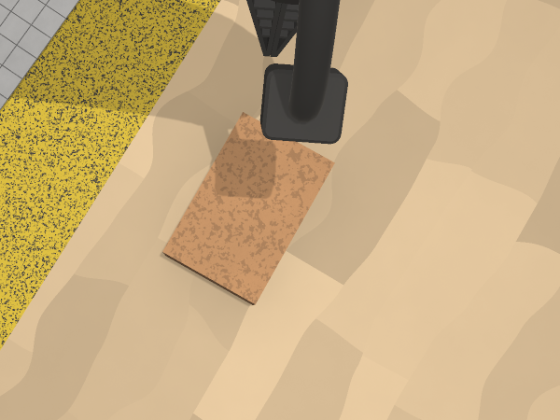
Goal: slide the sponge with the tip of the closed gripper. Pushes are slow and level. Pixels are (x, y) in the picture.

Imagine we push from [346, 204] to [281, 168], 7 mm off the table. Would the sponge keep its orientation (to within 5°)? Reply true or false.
false
